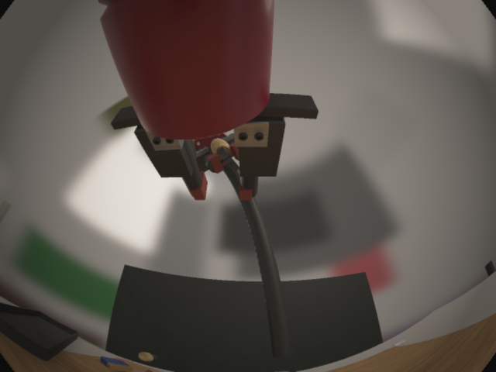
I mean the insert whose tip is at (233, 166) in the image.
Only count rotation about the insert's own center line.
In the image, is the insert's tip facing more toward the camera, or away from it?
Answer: toward
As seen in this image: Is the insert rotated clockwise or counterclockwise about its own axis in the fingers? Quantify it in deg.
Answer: 16.4° counterclockwise
